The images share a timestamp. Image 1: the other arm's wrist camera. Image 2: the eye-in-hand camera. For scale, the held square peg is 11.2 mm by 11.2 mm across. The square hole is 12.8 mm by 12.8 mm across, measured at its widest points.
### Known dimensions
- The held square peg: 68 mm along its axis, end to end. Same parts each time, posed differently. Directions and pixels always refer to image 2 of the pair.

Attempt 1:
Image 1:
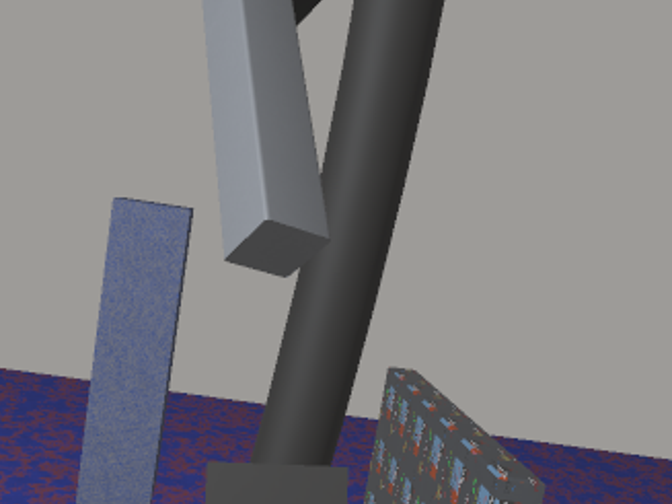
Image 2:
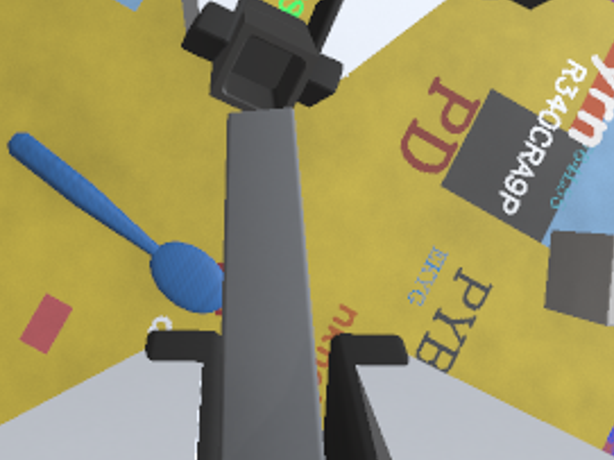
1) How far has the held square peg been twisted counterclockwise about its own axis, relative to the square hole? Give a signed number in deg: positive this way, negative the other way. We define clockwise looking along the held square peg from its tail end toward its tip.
31

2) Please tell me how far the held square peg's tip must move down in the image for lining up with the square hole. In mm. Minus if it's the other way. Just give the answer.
-3.0

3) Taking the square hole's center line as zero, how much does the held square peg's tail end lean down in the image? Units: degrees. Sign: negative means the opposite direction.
17

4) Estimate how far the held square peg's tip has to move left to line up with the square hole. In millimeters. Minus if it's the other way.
-1.1

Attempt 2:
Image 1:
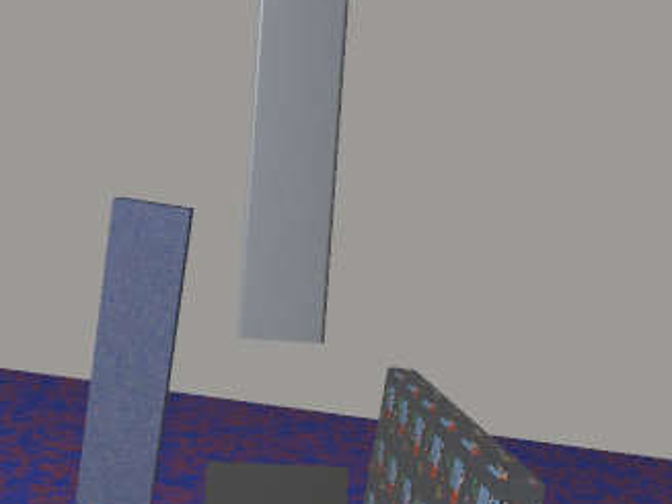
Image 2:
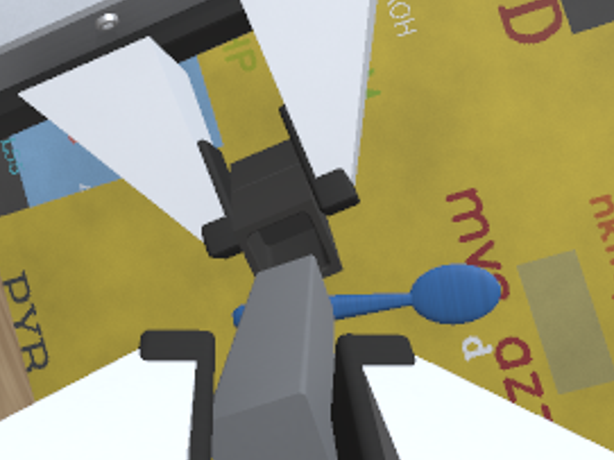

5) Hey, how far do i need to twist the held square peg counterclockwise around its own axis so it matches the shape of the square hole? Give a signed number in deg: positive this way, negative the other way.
4

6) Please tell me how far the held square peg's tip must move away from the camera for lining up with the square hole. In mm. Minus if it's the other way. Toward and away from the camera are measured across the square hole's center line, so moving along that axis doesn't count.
-0.2

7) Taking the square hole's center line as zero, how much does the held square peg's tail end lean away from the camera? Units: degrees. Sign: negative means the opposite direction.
-14

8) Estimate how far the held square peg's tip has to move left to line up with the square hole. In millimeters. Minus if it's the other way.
-0.3

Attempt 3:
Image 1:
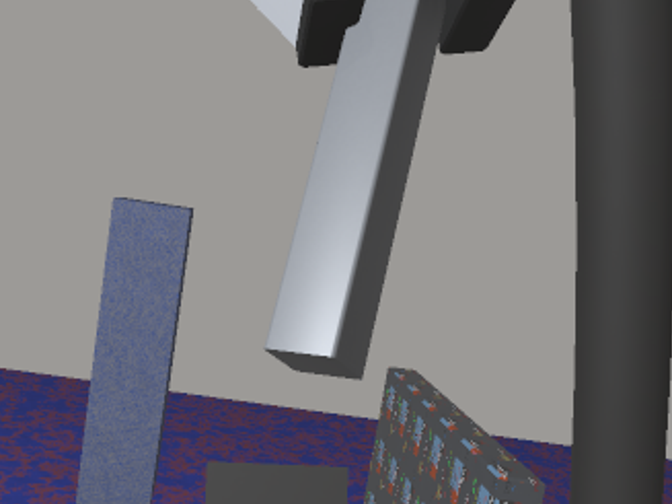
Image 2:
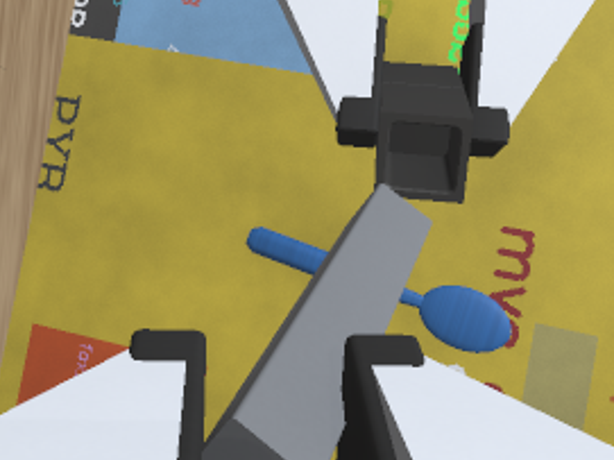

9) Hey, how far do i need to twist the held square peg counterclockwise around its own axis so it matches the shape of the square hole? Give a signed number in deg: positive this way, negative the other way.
31

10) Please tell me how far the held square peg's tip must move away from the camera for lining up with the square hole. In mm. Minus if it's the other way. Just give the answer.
-6.6

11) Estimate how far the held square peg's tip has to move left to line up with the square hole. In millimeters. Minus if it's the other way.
-6.6

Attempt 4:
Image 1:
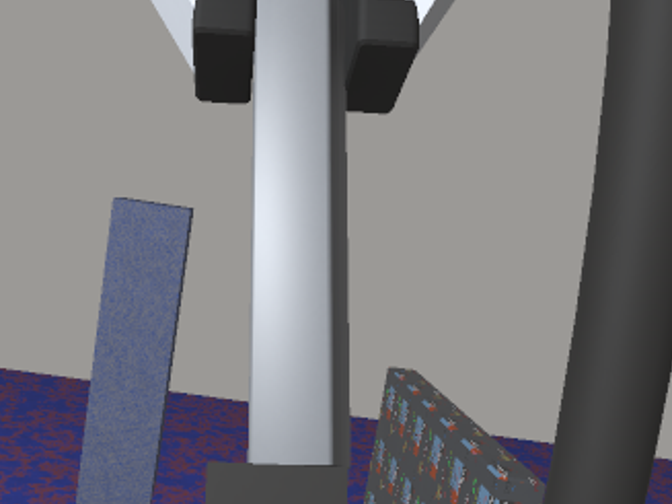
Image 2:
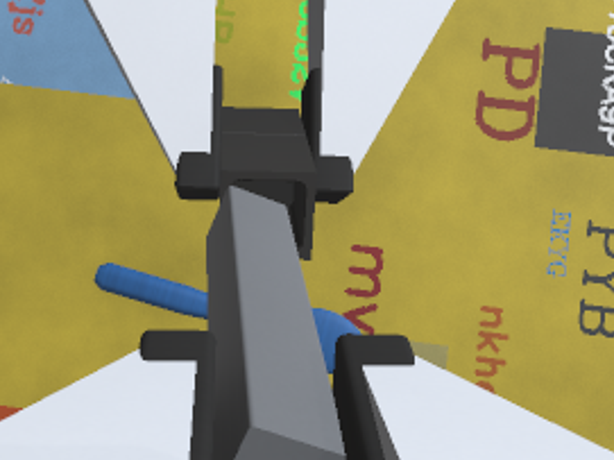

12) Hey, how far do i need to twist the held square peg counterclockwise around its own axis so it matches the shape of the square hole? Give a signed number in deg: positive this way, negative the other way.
20

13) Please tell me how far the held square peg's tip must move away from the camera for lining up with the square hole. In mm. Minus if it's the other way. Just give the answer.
-0.8

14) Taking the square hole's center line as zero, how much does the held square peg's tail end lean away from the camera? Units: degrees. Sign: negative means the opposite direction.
0

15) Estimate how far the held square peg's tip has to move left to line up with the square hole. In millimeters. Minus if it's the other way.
-3.8

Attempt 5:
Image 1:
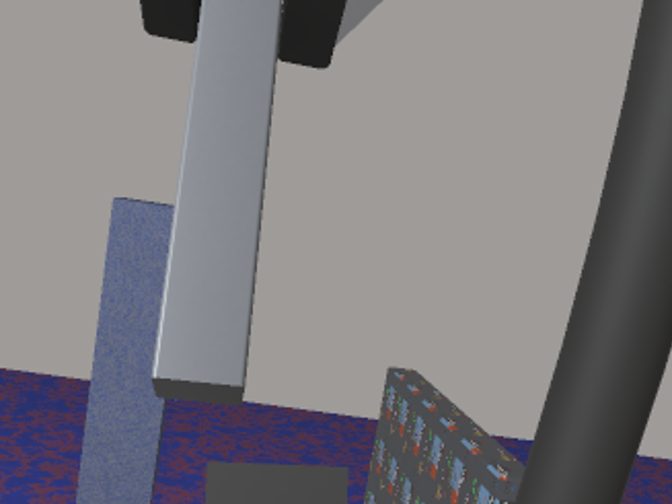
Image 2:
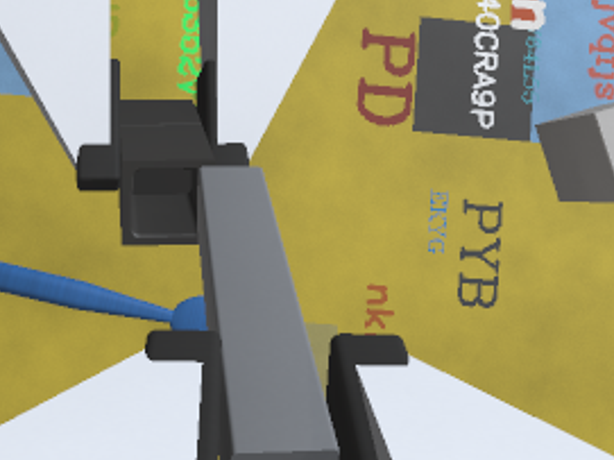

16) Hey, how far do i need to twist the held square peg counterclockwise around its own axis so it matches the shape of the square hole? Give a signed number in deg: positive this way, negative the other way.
-1

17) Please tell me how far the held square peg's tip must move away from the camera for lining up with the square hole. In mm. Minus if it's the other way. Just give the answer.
1.7

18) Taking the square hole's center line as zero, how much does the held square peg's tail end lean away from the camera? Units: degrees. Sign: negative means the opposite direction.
4

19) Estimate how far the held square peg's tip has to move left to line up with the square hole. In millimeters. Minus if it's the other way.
10.9

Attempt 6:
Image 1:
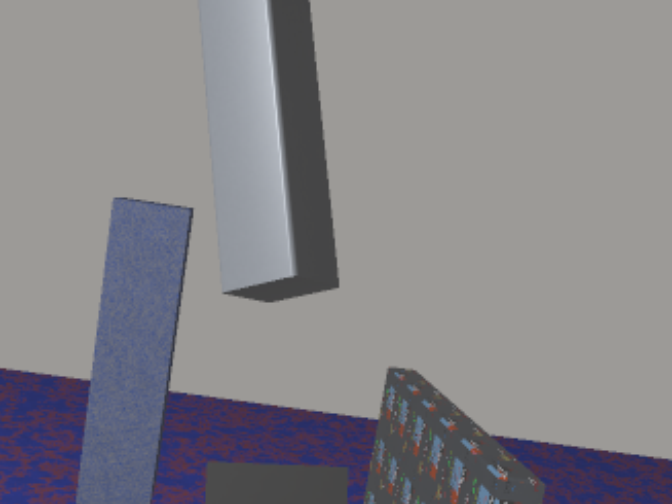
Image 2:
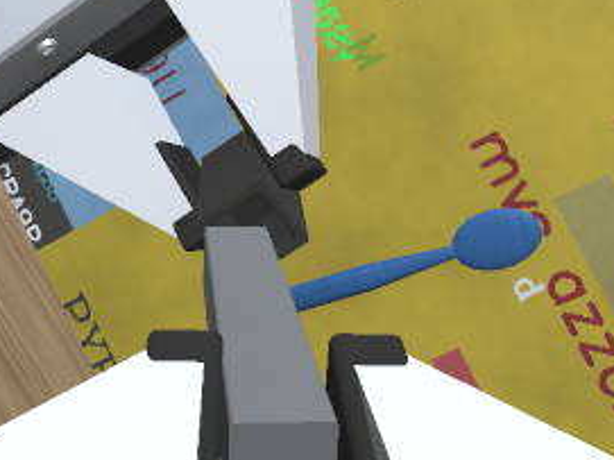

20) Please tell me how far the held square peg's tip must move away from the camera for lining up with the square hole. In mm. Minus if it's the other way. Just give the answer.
5.2

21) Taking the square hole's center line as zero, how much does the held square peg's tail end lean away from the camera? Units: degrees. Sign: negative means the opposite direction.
-7

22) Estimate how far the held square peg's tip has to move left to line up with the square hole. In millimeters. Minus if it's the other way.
-3.4
